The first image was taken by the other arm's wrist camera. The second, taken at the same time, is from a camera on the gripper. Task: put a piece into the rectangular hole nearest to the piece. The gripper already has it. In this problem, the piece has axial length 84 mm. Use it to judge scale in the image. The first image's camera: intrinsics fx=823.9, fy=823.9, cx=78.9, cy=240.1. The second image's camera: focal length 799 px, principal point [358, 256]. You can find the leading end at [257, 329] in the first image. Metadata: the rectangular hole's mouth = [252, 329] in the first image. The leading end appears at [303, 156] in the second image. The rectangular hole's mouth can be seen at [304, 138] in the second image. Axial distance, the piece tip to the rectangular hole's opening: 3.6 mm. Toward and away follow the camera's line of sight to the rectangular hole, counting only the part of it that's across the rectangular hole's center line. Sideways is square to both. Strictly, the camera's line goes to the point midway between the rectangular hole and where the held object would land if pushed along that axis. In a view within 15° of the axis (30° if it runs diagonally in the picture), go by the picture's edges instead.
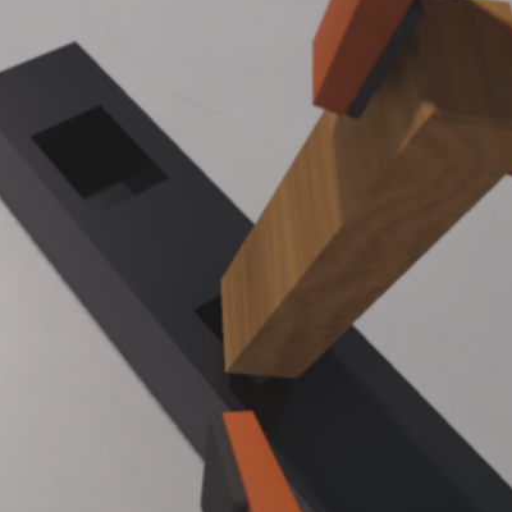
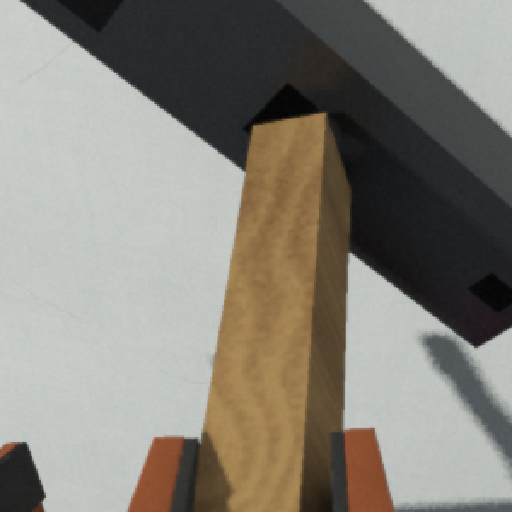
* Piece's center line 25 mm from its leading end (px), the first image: [299, 275]
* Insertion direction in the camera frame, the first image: [-0.04, 0.60, 0.80]
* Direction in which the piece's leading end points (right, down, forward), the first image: [-0.12, 0.48, 0.87]
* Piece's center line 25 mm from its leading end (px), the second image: [295, 245]
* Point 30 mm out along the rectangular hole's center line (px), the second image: [275, 230]
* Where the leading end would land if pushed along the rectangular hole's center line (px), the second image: [306, 147]
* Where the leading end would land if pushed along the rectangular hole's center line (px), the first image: [253, 337]
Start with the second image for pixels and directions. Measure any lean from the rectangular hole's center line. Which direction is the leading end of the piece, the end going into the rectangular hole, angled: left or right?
left
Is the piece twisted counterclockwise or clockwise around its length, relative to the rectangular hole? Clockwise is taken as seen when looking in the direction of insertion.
Clockwise
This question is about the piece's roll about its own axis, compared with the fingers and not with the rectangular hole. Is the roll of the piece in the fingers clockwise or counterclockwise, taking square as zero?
Counterclockwise
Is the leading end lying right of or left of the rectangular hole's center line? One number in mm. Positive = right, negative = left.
1.0
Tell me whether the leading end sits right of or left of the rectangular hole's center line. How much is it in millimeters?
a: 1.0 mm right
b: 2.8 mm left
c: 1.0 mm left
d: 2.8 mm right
a
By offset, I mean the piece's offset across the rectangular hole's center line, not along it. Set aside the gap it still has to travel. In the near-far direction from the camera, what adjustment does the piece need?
Move it nearer the camera.
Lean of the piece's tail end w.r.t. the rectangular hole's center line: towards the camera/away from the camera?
Away
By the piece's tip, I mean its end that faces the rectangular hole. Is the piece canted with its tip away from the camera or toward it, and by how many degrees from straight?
Tip toward the camera, 4.1°
